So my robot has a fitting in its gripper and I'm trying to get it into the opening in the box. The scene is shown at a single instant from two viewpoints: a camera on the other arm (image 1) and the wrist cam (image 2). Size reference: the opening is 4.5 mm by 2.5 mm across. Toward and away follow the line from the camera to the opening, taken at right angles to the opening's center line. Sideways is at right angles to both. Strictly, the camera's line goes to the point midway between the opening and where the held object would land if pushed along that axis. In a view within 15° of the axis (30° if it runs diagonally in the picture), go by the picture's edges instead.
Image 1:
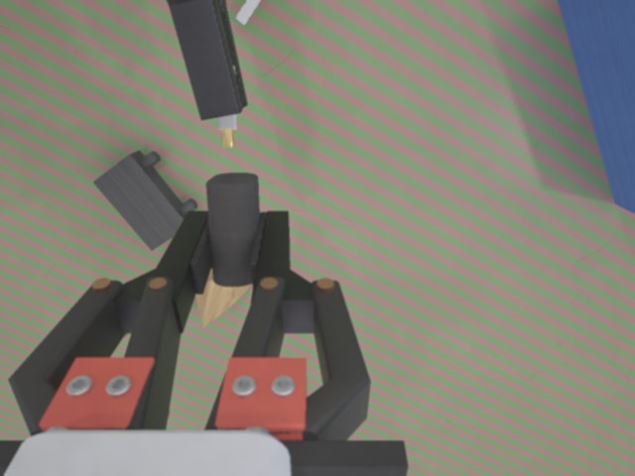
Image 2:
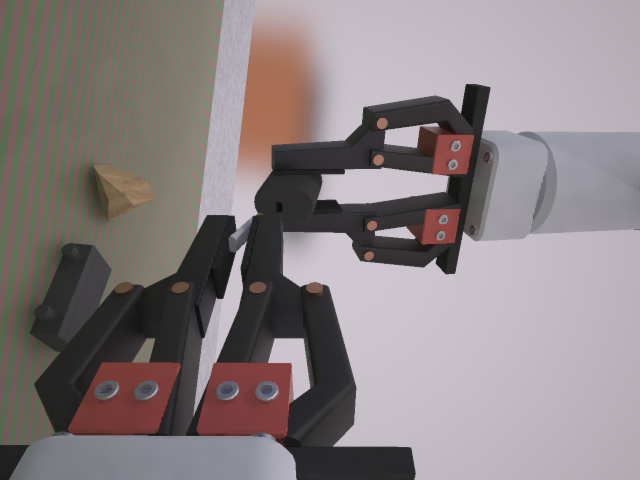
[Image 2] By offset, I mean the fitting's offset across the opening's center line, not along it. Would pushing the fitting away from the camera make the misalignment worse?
Yes
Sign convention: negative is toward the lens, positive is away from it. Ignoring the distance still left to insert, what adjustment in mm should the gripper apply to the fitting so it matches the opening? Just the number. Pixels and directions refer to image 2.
-3
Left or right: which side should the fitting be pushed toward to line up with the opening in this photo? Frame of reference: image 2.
right
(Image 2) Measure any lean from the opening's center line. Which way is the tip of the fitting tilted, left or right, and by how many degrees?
Right, 8 degrees
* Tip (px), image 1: (228, 147)
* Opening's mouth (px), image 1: (230, 176)
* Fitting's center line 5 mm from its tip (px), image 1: (227, 132)
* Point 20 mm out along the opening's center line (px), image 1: (226, 114)
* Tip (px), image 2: (261, 217)
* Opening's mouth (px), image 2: (279, 207)
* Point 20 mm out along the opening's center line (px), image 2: (268, 227)
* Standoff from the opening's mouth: 9 mm
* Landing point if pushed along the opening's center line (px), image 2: (266, 209)
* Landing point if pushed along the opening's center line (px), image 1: (229, 174)
